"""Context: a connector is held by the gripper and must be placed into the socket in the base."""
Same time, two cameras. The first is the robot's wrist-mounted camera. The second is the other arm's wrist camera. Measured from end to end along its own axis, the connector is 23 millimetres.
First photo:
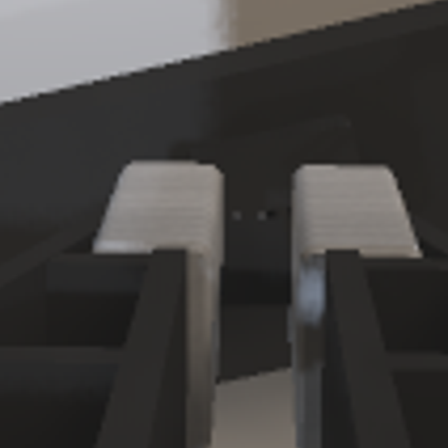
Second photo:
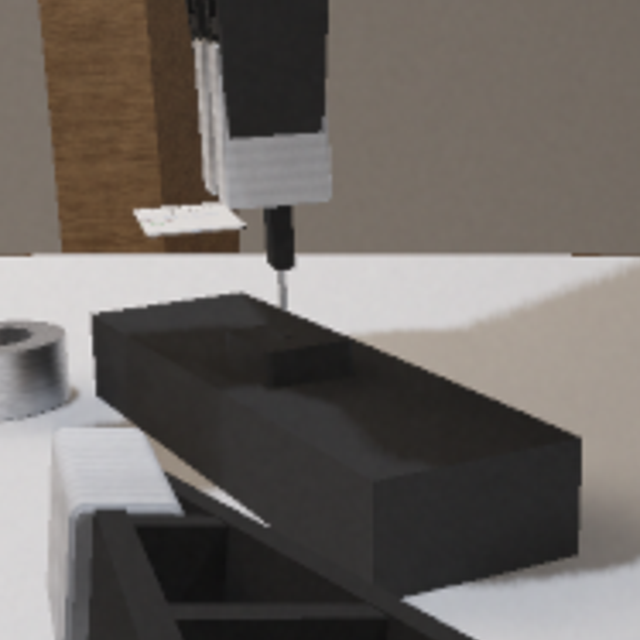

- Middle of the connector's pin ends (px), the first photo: [249, 216]
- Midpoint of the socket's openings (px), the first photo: [282, 214]
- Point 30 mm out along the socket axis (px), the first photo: [291, 308]
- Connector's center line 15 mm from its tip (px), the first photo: [254, 260]
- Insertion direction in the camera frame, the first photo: [0.02, -0.20, 0.98]
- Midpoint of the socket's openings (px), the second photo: [287, 334]
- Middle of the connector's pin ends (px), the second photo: [283, 309]
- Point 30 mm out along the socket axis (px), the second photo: [277, 151]
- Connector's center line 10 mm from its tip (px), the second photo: [280, 247]
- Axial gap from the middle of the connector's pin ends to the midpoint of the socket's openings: 5 mm
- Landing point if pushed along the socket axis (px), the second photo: [285, 340]
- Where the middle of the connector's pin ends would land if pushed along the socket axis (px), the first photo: [249, 203]
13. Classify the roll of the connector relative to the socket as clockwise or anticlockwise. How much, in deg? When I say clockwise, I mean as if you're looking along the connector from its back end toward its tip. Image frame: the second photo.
Can't tell exactly from this view: somewhere between 39° clockwise and 6° clockwise. A closer look or another angle would help.
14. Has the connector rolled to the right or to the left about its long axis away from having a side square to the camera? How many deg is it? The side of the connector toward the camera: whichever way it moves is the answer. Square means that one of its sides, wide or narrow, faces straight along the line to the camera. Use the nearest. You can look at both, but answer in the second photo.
Hard to tell from this view: probably between 38° left and 39° right. I'd look again from closer, or from another side.
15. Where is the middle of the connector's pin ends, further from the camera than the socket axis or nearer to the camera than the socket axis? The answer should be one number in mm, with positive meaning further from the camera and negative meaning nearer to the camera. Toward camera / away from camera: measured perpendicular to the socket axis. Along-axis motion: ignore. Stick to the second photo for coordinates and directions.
-4
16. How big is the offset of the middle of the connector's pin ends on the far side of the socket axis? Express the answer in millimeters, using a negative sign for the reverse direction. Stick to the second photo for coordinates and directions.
-4
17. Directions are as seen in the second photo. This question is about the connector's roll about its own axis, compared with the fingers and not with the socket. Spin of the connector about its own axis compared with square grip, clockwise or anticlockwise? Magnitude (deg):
Hard to tell from this view: probably between 12° clockwise and 20° anticlockwise. I'd look again from closer, or from another side.
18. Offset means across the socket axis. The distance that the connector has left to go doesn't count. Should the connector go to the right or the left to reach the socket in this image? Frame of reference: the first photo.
The right
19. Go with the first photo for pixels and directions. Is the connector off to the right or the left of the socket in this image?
The left
